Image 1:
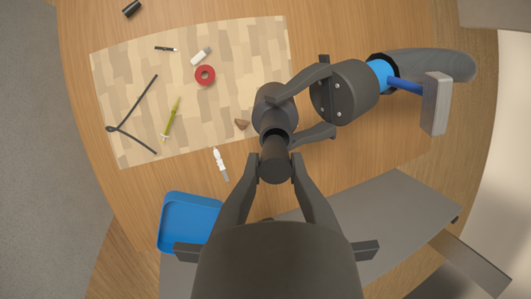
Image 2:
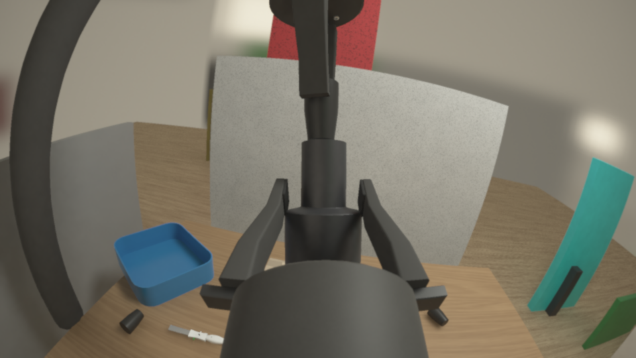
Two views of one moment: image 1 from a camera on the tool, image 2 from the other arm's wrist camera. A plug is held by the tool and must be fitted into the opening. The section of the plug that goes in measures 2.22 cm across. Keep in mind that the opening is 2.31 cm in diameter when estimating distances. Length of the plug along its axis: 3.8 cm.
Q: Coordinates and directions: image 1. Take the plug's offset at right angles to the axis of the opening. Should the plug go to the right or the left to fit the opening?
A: It should go to the right.
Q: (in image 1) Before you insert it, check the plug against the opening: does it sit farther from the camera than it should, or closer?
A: Farther
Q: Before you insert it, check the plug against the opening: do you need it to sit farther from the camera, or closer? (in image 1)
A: Closer
